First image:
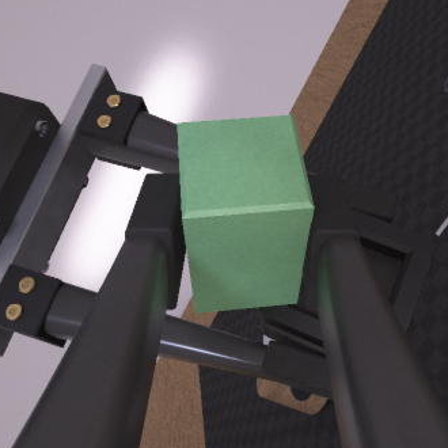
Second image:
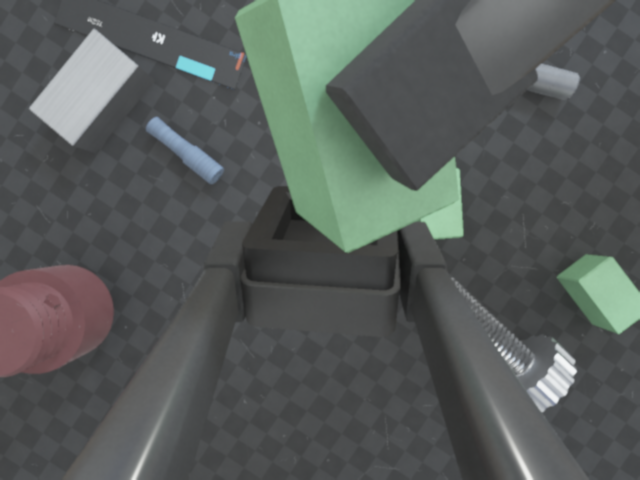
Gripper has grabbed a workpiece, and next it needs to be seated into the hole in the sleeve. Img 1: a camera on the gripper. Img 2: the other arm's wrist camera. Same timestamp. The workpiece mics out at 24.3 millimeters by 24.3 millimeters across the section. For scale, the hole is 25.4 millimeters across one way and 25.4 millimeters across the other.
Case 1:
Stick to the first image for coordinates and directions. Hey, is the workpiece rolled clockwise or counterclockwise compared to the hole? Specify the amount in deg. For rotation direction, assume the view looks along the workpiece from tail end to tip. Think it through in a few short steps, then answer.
Across its tip, its midline runs from (196, 270) to (285, 262)
Matched to the hole, that would run from (201, 249) to (282, 283)
So it's rolled about 32° counterclockwise
Answer: Counterclockwise, 32°

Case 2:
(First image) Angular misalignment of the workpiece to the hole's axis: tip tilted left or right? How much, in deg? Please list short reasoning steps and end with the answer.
Tip at (241, 266)
30 mm back along its center line: (241, 193)
If it were straight, that would be at (223, 221)
The difference has a component of 18.6 px right
At about 4.84 px/mm, that's 18.6 / 4.84 = 3.8 mm
Its tail end leans asin(3.8 / 30) = 7° that way, so its tip points left
Answer: Left, 7°

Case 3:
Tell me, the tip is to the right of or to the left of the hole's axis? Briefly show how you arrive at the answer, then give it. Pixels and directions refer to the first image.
Tip at (241, 266), hole at (346, 275)
Gap along the axis ≈ 14.5 mm
Pushed straight in, it lands at (247, 282)
Its miss has a component of 99.5 px left
Scale that way ≈ 3.67 px/mm
Offset = 99.5 / 3.67 = 27.1 mm
Answer: Left

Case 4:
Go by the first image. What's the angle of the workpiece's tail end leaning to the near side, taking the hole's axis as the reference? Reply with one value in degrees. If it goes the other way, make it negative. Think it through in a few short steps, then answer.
Tip at (241, 266)
30 mm back along its center line: (241, 193)
If it were straight, that would be at (223, 221)
The difference has a component of 28.0 px to the far side
At about 4.43 px/mm, that's 28.0 / 4.43 = 6.3 mm
Its tail end leans asin(6.3 / 30) = 12° that way, so its tip points to the near side
Answer: -12

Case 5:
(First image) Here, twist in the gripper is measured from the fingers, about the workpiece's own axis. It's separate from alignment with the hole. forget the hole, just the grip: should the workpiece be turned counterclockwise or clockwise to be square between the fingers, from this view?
clockwise

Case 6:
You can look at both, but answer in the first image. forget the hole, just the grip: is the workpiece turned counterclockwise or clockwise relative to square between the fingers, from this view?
counterclockwise
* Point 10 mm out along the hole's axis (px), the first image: (348, 264)
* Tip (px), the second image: (371, 209)
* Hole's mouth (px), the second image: (326, 215)
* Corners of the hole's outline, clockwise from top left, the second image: (289, 194), (373, 198), (371, 242), (270, 236)
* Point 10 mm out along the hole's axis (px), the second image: (326, 181)
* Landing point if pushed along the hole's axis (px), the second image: (368, 268)

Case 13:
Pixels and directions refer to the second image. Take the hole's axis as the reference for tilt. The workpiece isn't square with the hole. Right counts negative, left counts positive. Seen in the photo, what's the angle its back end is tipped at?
14°

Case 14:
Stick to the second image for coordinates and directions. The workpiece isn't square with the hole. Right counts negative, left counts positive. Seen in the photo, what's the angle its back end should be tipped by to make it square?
-14°

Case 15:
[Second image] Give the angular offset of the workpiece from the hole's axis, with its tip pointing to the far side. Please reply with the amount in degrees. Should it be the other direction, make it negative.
-2

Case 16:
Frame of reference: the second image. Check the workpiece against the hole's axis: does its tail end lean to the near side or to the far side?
Far side
